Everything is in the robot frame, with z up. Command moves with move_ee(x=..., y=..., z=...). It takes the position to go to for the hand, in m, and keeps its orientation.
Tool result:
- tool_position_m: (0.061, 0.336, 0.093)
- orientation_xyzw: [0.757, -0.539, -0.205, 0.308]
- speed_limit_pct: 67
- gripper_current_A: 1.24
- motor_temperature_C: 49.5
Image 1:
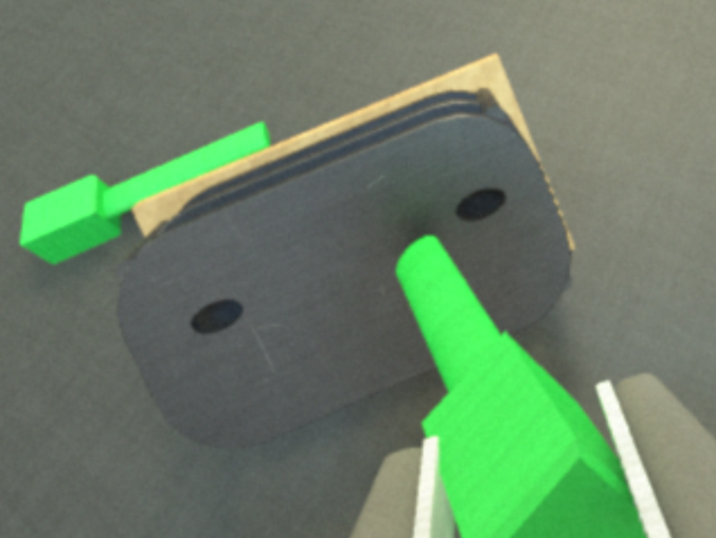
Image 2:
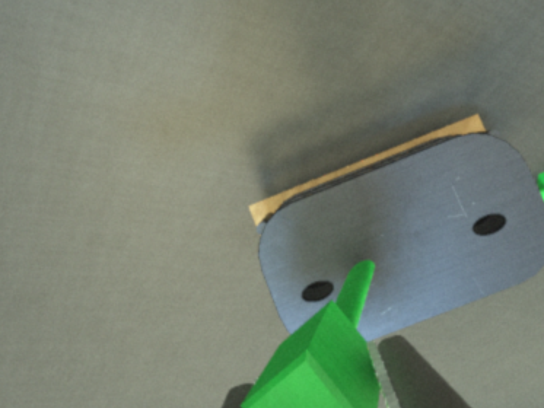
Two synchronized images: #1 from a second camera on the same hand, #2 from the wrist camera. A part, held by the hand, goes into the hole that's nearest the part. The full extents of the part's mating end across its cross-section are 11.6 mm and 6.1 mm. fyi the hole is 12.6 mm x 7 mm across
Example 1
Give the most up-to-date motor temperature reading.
49.5 C
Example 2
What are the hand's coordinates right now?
(0.061, 0.336, 0.093)
